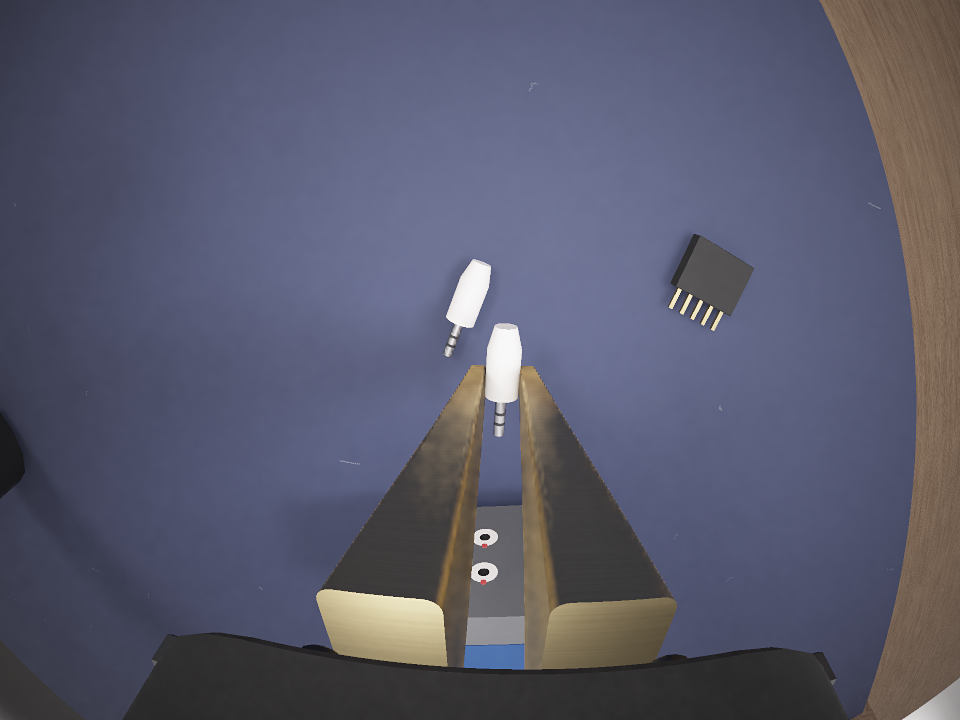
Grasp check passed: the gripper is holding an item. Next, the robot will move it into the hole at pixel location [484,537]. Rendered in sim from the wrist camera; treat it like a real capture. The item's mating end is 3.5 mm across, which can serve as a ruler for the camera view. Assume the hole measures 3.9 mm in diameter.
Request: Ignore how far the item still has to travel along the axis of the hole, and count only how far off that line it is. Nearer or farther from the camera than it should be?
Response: nearer

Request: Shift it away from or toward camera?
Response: Away

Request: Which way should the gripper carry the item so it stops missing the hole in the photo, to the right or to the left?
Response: It should carry it to the left.

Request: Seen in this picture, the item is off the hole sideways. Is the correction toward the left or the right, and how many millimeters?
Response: Toward the left, 6.8 mm

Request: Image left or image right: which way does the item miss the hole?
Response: Image right

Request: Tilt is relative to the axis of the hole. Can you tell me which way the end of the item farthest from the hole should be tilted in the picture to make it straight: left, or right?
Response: Left

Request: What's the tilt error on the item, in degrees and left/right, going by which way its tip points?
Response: 6° left
